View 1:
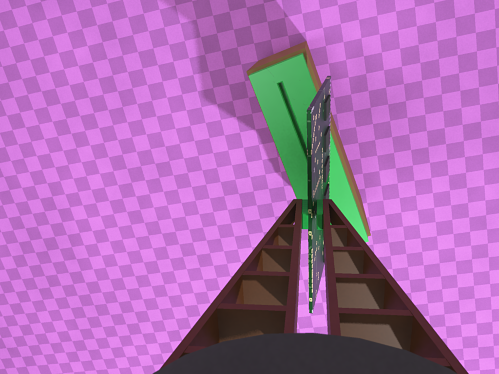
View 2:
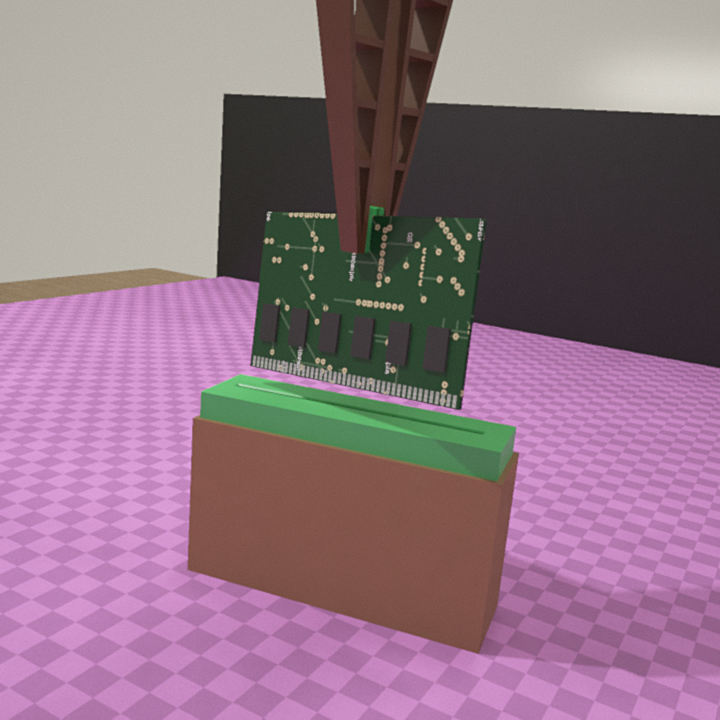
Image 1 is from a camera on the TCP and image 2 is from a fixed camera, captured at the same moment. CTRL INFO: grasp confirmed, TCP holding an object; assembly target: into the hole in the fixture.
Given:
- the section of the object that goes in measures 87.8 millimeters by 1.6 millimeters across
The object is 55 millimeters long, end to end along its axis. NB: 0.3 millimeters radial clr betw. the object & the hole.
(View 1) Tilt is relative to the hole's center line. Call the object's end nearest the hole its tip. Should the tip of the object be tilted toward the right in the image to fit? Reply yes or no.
no
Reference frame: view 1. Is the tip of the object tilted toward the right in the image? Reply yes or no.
yes
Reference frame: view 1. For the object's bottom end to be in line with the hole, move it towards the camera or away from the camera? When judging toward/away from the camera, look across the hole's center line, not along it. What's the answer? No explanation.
away
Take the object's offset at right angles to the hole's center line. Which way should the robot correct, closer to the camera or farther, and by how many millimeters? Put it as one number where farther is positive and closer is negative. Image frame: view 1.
+1.9 mm
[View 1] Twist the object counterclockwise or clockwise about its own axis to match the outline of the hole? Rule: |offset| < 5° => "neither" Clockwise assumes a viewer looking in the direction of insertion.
counterclockwise
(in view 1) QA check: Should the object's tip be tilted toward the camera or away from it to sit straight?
The tip should be tilted 4° away from the camera.
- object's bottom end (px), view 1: [328, 167]
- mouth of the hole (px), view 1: [311, 165]
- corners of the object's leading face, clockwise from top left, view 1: [327, 80], [331, 80], [329, 241], [326, 240]
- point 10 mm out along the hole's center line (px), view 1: [310, 171]
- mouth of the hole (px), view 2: [353, 407]
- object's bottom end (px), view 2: [344, 385]
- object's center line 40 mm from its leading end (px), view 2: [359, 261]
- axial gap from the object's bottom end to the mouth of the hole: 9.6 mm
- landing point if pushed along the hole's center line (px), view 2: [342, 414]
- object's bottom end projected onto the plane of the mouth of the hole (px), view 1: [327, 161]
